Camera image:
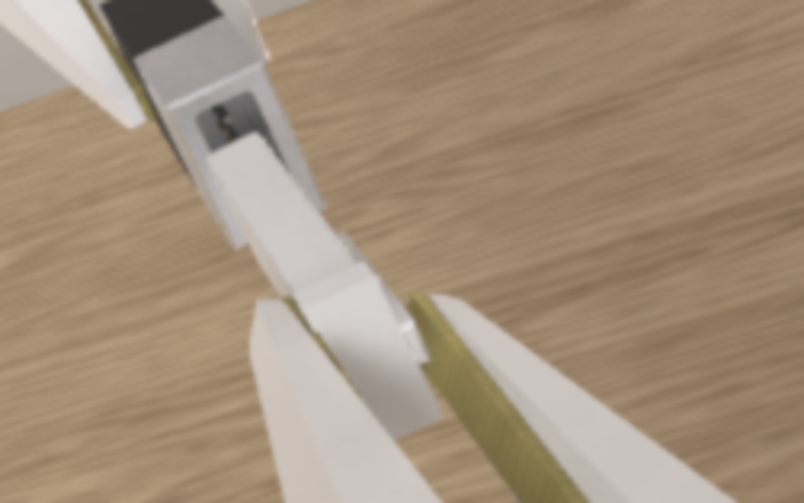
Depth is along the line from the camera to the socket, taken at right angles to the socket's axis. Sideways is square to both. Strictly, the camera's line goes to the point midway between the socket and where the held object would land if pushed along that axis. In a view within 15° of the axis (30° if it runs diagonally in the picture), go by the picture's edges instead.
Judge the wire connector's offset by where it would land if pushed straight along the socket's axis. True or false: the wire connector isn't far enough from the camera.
True

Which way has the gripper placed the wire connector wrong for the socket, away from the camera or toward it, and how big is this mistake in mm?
Toward the camera, 2.1 mm.

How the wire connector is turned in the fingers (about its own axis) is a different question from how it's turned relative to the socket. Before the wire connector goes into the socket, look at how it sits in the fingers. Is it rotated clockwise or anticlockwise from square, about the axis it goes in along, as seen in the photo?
It's rotated anticlockwise from square.

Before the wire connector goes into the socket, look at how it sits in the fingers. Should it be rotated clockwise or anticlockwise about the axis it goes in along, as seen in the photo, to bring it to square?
It should be rotated clockwise.

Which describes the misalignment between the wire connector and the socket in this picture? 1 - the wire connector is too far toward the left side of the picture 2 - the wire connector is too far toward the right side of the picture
1
